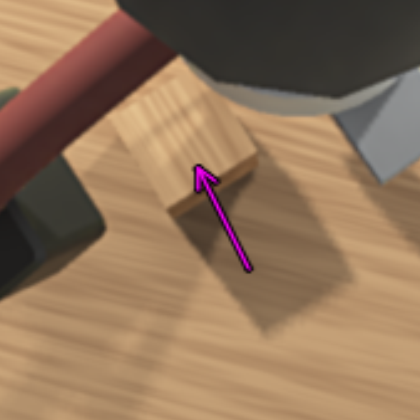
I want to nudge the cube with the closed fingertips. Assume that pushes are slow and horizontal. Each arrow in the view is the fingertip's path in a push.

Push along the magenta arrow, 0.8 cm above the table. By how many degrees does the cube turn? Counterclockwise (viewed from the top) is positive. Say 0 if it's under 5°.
0
